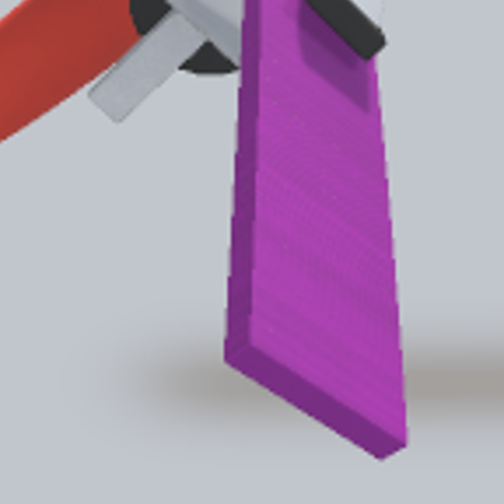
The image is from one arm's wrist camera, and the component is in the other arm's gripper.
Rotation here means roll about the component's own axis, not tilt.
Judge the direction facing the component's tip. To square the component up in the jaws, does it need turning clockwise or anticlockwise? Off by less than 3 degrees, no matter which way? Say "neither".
clockwise
